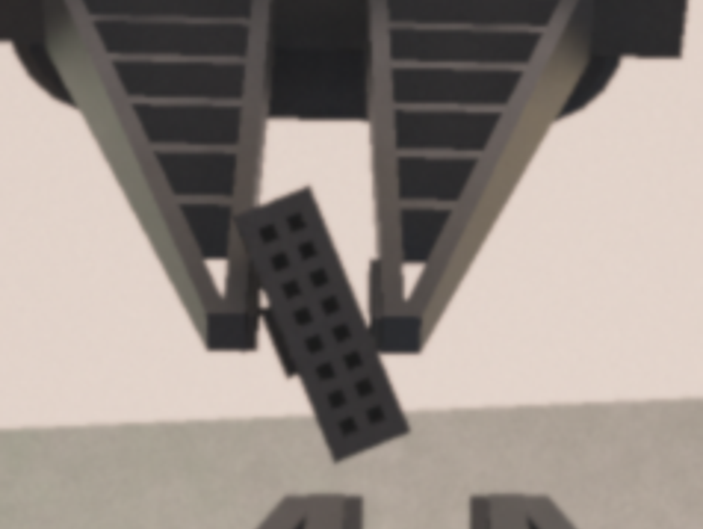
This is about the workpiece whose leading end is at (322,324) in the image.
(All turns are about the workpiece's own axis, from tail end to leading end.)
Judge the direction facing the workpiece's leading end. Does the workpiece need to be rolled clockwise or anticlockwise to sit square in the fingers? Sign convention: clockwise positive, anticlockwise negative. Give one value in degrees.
23
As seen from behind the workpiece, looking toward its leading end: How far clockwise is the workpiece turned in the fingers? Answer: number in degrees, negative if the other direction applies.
23
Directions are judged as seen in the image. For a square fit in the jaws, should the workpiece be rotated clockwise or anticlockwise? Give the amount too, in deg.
clockwise, 23°
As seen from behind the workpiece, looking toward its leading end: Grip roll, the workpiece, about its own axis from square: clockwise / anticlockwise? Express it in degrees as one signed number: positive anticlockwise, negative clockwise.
-23
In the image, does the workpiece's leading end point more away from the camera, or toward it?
toward
